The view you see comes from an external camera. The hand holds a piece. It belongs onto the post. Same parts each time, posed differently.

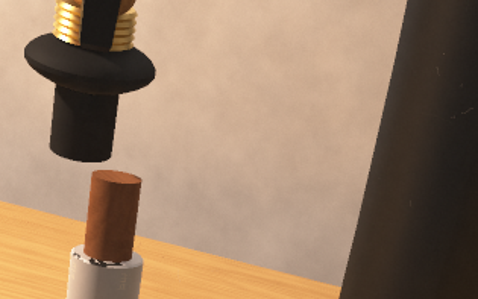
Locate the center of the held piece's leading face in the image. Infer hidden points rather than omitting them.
(80,151)
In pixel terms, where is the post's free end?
(116,176)

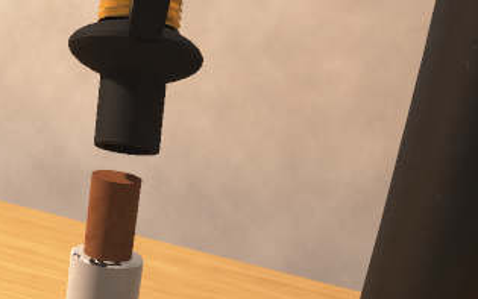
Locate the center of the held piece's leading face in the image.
(126,149)
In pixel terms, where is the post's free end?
(116,176)

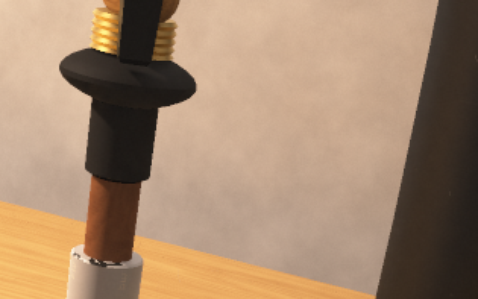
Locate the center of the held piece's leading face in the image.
(117,173)
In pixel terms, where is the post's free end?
(116,176)

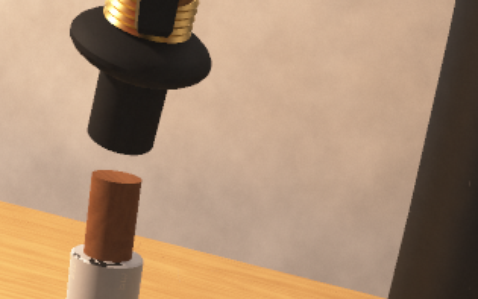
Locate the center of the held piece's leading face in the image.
(120,138)
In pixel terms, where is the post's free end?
(116,176)

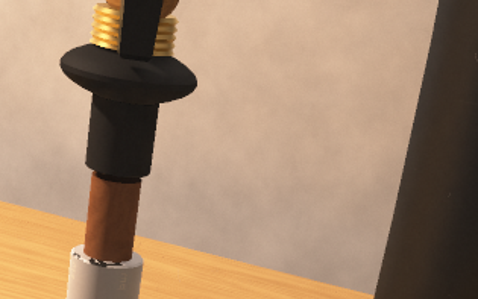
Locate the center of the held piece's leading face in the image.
(117,169)
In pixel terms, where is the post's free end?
(116,176)

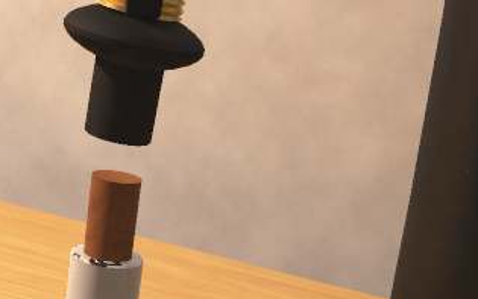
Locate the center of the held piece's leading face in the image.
(117,136)
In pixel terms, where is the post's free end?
(116,176)

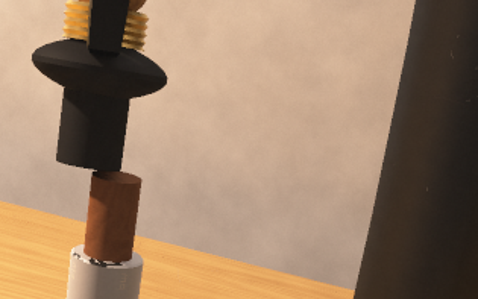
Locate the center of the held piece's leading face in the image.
(88,165)
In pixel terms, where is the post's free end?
(116,176)

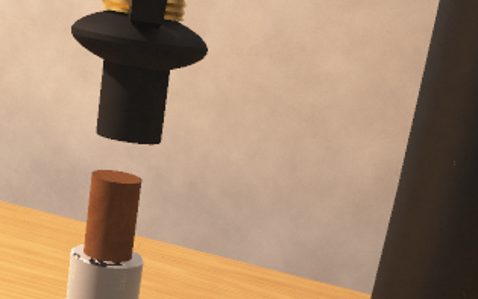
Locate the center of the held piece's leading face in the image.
(128,138)
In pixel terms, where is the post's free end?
(116,176)
